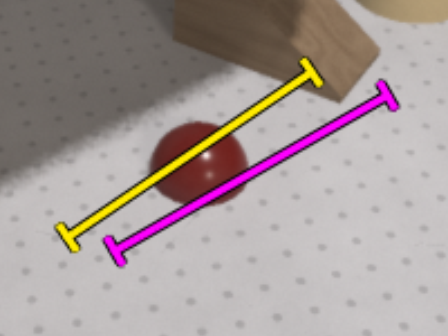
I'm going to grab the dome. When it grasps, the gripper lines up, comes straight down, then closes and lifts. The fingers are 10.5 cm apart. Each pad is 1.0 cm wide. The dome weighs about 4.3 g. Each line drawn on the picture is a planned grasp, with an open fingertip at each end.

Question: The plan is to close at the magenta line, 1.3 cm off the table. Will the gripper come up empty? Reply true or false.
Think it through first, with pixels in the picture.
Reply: Open fingertips: (114, 251) and (387, 95)
Way in: clear.
Between the pads: nothing. They close 0.8 cm to the side of it.
Answer: true
